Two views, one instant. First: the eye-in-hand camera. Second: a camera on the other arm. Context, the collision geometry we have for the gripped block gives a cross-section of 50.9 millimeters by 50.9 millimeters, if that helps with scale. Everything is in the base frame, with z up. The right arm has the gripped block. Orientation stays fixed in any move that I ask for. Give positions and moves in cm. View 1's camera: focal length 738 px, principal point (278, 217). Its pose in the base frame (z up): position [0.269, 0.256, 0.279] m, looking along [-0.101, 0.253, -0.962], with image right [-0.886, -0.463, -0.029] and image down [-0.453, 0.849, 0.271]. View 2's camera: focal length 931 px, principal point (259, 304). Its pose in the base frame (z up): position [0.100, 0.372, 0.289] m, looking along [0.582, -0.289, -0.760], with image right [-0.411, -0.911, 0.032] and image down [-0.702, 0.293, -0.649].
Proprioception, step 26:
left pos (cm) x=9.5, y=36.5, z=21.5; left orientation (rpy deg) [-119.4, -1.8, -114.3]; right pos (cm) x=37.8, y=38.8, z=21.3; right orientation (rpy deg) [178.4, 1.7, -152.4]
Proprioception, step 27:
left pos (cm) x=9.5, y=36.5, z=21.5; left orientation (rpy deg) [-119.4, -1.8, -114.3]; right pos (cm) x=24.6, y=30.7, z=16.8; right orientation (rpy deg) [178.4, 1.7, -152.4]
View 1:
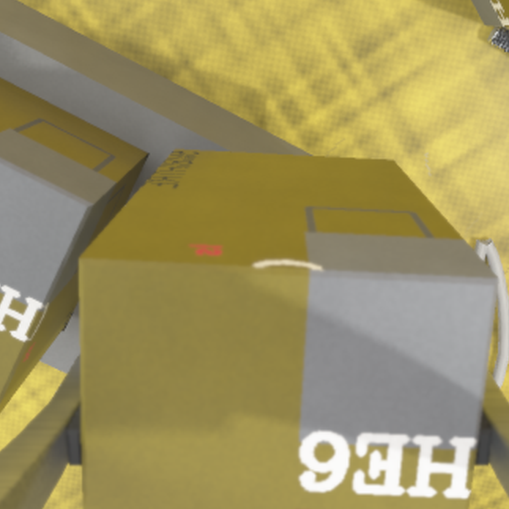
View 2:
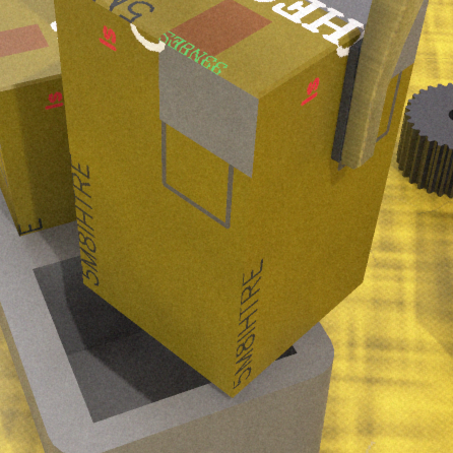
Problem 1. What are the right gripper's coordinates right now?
x=24.6, y=30.7, z=16.8

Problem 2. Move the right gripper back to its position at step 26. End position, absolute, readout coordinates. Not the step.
x=37.8, y=38.8, z=21.3

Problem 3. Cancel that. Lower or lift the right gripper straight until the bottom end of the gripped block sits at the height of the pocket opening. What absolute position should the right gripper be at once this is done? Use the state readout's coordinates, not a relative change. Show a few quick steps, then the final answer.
Now at x=24.6, y=30.7, z=16.8
Move by x=0.0, y=0.0, z=-0.2
x: 24.6 + 0.0 = 24.6
y: 30.7 + 0.0 = 30.7
z: 16.8 - 0.2 = 16.6
Answer: x=24.6, y=30.7, z=16.6

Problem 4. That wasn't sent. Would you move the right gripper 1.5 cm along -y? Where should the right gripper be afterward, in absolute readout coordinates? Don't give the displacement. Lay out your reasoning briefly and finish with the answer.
Now at x=24.6, y=30.7, z=16.8
Move by x=0.0, y=-1.5, z=0.0
x: 24.6 + 0.0 = 24.6
y: 30.7 - 1.5 = 29.2
z: 16.8 + 0.0 = 16.8
Answer: x=24.6, y=29.2, z=16.8
